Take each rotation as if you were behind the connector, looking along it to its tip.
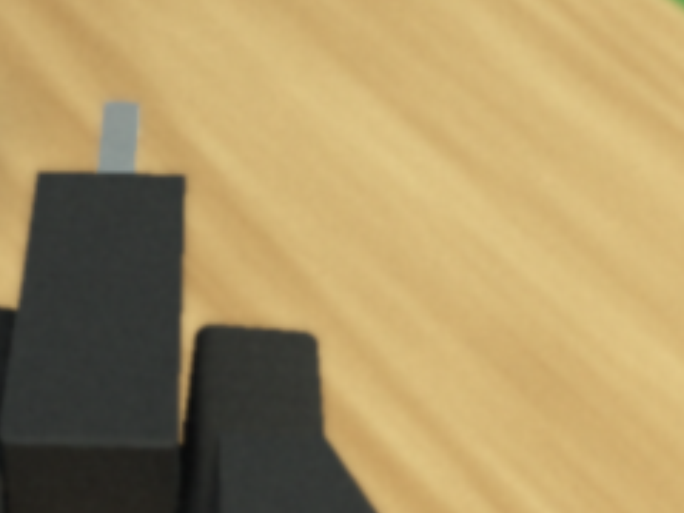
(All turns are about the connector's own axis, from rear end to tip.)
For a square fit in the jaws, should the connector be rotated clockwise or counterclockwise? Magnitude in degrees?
4.1° clockwise

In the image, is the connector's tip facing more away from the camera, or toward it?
away
